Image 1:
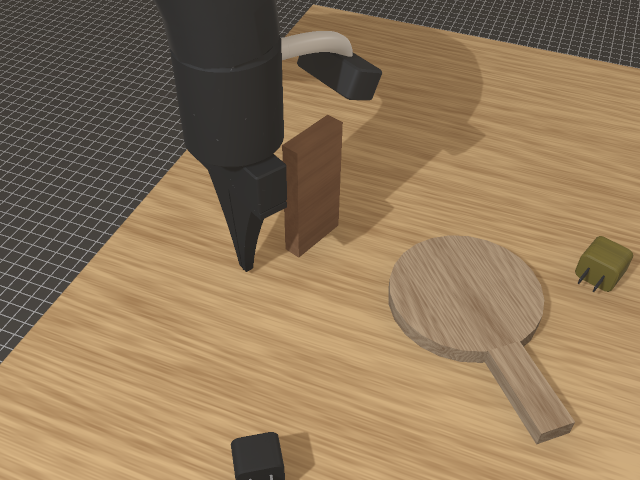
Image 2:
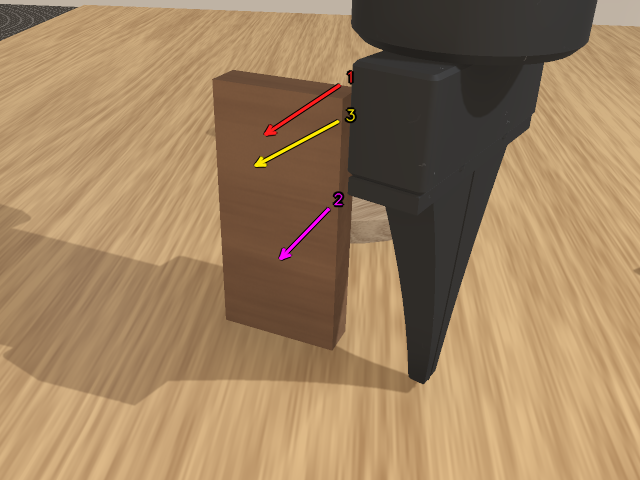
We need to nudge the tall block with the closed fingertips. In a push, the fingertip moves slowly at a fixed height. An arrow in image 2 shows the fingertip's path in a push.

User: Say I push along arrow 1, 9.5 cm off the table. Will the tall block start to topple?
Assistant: Yes.
